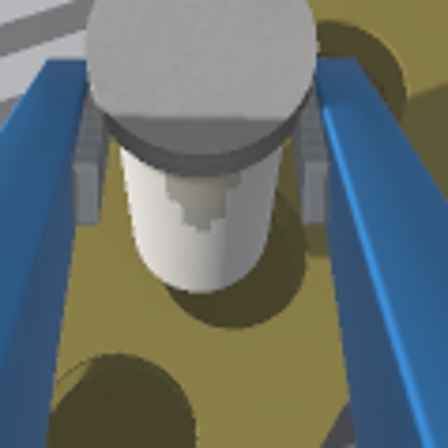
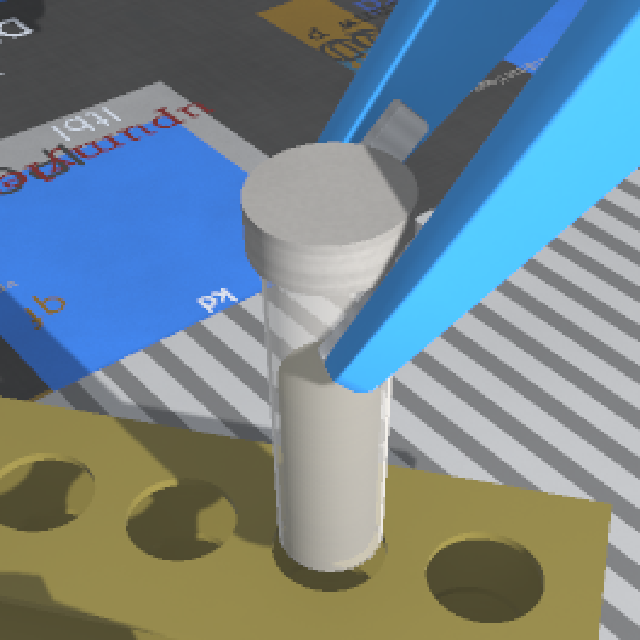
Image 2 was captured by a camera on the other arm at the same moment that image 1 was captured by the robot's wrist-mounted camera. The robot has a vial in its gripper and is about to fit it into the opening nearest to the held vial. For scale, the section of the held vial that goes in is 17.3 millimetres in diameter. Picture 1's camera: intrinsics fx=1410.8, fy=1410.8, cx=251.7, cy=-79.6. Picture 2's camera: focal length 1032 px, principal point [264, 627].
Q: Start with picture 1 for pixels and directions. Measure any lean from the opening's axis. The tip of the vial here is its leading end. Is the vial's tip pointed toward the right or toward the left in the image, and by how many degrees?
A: Toward the right, 2°

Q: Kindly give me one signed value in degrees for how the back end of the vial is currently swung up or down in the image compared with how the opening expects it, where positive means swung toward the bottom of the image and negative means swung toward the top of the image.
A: -3°

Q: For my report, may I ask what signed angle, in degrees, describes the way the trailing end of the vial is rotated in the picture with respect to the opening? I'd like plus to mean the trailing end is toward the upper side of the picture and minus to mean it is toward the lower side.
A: +3°

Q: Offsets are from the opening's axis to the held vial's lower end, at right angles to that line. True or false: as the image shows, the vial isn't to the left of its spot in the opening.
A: False

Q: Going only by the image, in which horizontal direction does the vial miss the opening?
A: Leftward

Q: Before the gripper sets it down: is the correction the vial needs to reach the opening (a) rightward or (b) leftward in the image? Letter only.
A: a

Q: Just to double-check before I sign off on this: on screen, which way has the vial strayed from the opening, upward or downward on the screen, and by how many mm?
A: Upward, 1.5 mm
